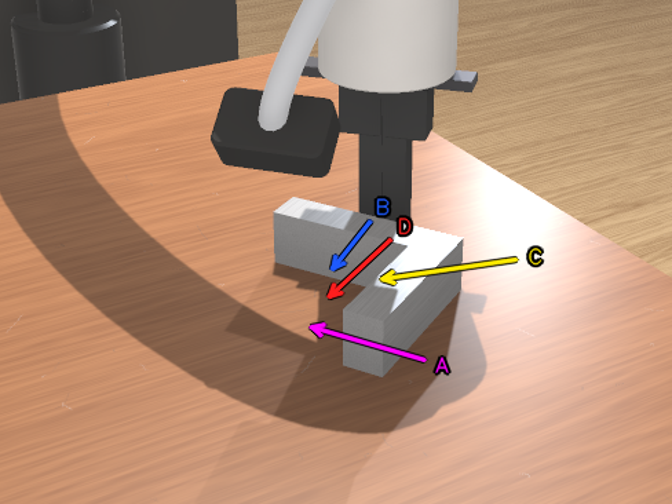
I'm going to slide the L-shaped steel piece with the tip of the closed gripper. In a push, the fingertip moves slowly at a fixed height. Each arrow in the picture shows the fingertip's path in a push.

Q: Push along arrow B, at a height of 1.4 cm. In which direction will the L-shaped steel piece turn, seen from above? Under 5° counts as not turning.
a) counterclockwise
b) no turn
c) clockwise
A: a
